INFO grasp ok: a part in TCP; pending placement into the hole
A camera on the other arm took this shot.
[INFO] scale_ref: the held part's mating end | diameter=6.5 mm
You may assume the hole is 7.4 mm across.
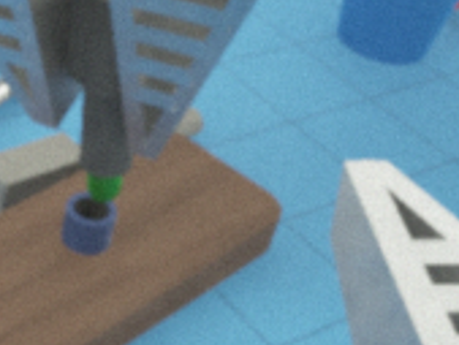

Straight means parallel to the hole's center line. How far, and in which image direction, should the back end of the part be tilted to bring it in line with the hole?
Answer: 6.3° to the right
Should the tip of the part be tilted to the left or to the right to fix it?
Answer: The tip should be tilted to the left.
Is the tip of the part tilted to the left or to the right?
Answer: The tip is tilted to the right.
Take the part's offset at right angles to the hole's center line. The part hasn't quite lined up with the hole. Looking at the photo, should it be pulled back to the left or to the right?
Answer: It should be pulled back to the left.
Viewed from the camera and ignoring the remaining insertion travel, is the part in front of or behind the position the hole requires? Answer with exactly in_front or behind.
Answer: in_front
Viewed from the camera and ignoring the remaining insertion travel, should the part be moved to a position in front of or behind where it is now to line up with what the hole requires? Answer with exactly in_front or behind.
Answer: behind
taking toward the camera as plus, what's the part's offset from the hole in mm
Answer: +4.2 mm
